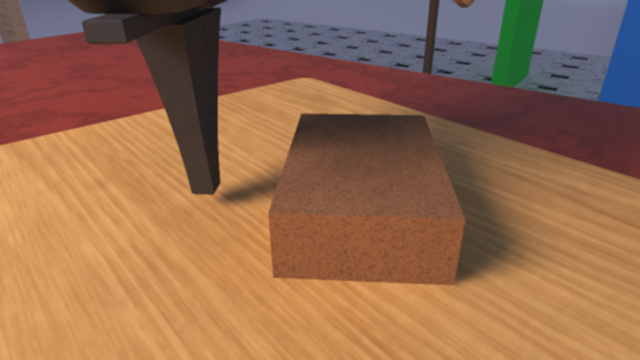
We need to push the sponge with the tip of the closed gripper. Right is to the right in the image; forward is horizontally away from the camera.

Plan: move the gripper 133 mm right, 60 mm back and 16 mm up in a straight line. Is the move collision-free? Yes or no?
No
